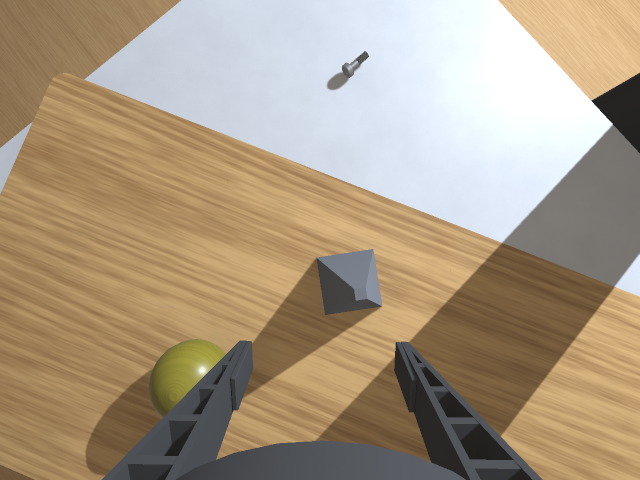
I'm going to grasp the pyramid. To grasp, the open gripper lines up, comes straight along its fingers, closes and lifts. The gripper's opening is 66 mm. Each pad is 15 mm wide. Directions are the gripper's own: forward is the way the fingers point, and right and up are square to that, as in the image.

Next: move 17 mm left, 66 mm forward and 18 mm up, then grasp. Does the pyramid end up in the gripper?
No
